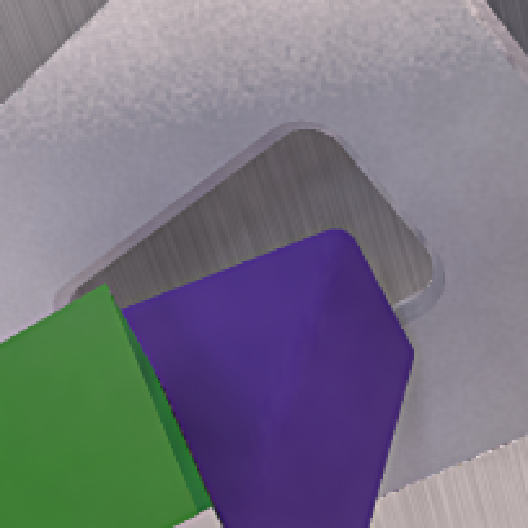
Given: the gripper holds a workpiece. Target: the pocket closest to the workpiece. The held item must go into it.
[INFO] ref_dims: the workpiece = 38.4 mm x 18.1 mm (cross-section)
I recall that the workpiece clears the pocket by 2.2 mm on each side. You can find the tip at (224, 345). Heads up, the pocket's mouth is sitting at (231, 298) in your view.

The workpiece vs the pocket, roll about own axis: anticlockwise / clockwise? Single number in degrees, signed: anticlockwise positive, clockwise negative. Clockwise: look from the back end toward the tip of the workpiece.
-14

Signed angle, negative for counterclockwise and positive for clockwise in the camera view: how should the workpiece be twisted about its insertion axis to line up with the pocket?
-14°

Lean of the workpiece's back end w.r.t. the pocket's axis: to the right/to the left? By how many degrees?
Right, 6°

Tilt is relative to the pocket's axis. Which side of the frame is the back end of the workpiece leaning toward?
Right

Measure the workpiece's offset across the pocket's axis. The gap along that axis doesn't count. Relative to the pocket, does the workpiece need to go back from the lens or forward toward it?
Forward toward the lens, 1.1 mm.

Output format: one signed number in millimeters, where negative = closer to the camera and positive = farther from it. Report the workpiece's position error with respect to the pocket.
1.1

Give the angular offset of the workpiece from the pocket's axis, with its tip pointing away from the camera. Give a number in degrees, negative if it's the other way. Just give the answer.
3

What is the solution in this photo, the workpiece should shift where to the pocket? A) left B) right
A

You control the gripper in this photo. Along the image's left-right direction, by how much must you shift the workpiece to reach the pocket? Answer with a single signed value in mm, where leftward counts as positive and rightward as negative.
+2.3 mm

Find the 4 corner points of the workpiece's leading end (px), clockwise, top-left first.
(57, 338), (343, 229), (410, 354), (126, 442)

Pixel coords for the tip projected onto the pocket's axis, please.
(211, 328)

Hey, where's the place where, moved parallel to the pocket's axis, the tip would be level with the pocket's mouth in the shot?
(243, 316)

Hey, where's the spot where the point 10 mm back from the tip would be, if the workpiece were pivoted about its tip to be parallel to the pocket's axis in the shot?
(190, 397)
